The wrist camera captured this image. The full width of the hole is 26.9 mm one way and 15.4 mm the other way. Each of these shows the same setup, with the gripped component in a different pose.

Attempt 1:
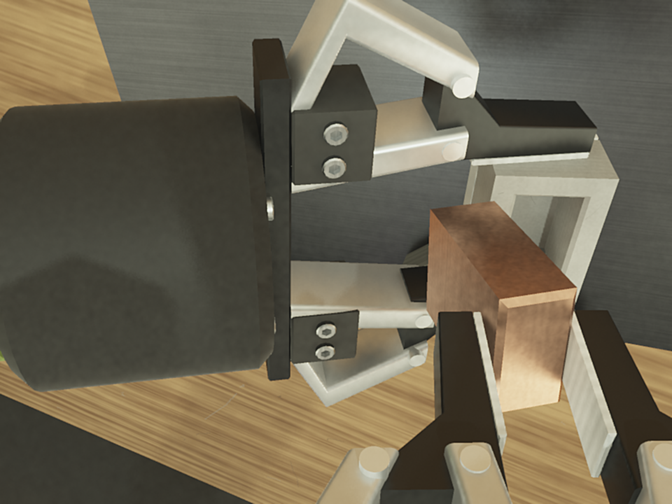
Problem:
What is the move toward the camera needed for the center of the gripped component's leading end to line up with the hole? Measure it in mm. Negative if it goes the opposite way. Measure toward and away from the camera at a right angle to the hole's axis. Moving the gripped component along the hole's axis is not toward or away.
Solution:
-8.4
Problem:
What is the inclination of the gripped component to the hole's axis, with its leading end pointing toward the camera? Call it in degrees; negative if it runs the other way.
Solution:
-7
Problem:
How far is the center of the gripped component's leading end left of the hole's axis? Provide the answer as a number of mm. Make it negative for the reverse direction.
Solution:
18.2
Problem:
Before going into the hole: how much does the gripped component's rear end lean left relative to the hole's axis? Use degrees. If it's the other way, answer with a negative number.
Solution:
-15
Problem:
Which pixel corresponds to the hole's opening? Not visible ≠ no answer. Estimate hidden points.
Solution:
(538, 244)
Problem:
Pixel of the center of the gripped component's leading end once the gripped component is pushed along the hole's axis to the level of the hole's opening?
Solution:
(454, 238)

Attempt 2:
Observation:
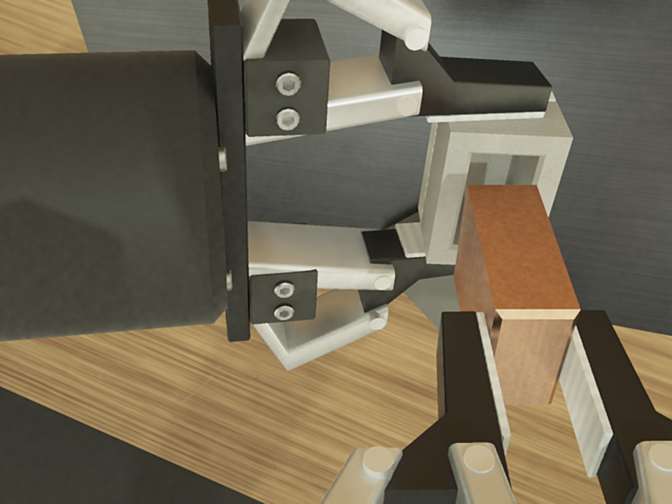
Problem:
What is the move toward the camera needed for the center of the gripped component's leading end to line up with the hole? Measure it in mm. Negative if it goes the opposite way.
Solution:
-2.6
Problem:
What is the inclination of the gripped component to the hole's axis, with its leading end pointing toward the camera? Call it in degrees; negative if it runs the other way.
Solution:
0
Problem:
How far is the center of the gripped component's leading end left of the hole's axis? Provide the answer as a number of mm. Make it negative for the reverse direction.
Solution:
2.0
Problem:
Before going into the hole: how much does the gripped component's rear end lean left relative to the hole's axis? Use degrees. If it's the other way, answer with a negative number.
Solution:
0
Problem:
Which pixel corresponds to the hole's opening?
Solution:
(494, 204)
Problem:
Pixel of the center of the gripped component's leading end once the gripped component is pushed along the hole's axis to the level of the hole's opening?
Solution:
(484, 198)

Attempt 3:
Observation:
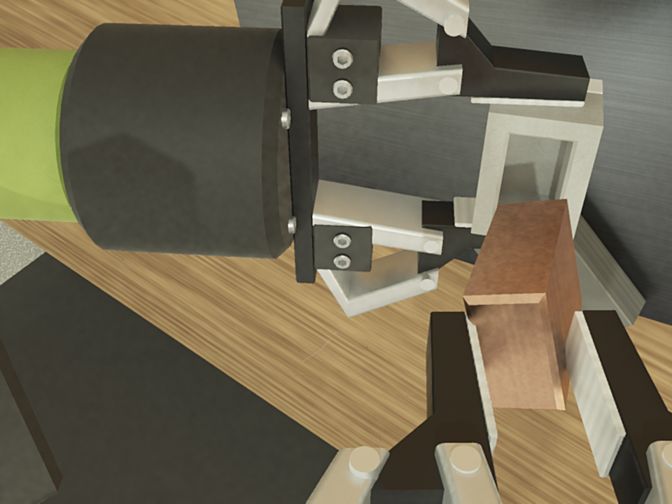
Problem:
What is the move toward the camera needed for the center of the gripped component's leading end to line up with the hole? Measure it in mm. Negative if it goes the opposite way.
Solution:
-3.5
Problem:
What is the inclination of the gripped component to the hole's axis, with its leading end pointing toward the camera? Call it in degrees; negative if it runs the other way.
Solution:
-9
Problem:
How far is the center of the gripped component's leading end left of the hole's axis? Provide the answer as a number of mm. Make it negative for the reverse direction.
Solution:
-3.5
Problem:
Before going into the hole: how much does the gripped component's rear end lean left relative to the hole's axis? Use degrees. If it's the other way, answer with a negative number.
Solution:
5
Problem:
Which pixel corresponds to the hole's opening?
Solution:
(531, 183)
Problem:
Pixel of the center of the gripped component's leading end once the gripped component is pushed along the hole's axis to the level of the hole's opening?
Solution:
(547, 173)

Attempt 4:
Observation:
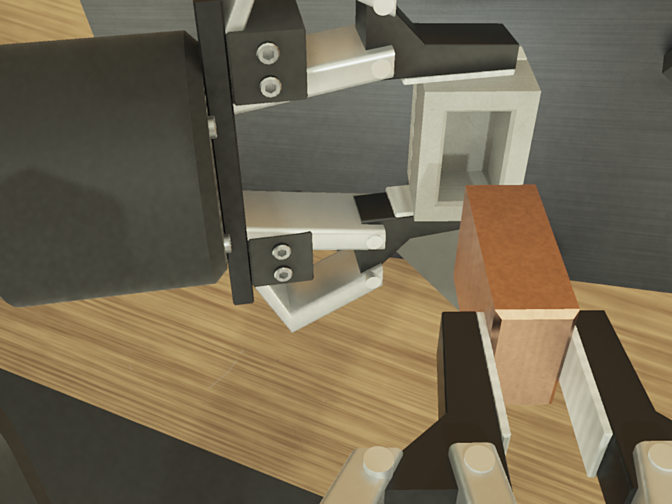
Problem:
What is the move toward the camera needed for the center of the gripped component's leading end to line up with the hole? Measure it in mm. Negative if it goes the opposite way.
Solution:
0.0
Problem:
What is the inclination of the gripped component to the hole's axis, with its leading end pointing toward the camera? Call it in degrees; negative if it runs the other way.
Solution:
0
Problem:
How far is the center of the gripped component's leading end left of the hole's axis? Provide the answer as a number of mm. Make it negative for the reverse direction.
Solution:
0.0
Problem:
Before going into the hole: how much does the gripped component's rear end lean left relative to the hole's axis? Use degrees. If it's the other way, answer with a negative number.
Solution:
0
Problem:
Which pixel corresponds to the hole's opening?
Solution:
(473, 160)
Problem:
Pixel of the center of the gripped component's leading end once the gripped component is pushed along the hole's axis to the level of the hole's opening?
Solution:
(473, 160)

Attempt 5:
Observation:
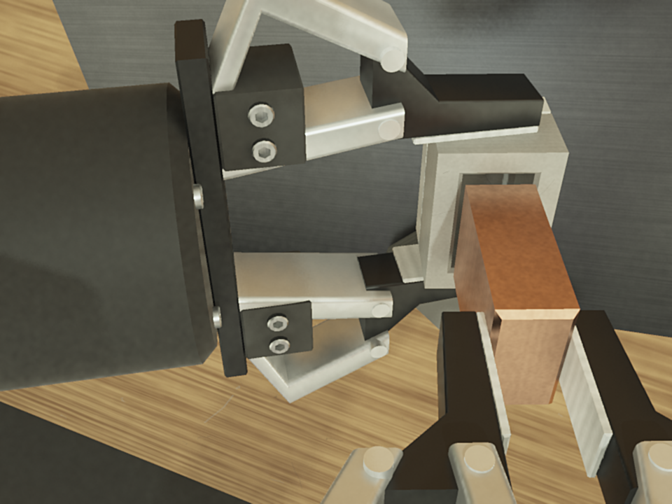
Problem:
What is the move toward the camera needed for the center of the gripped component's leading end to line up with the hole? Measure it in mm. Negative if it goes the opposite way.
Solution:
-0.1
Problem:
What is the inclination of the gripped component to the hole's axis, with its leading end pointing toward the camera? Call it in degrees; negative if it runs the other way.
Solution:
0
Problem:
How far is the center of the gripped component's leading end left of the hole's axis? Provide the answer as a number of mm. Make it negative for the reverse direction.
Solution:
0.2
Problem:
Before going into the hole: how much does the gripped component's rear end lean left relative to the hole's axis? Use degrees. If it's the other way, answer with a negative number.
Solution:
0
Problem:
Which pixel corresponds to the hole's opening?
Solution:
(491, 225)
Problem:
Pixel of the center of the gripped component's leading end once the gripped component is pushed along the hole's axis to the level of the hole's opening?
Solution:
(490, 225)

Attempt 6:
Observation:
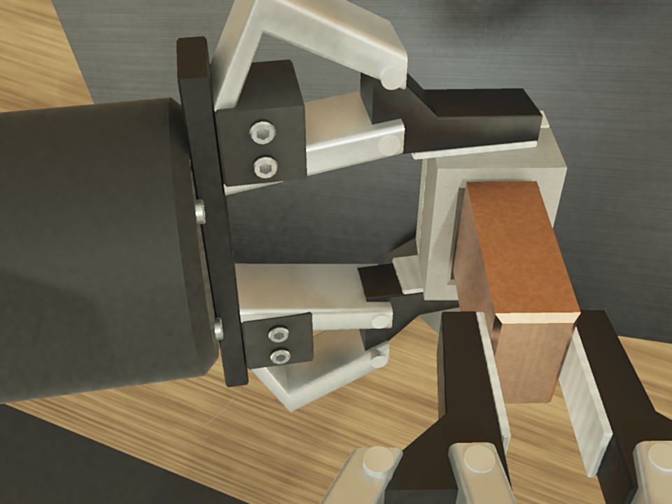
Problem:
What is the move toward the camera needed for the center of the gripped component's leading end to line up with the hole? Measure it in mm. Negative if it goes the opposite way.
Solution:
-4.6
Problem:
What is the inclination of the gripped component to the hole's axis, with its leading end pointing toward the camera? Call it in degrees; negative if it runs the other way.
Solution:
2
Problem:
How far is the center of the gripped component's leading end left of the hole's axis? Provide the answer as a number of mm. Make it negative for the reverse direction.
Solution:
-1.1
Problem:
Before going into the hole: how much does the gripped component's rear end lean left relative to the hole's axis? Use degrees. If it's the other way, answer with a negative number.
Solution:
1
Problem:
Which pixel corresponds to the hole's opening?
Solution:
(490, 238)
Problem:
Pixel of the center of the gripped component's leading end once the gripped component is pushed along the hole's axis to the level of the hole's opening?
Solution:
(491, 222)
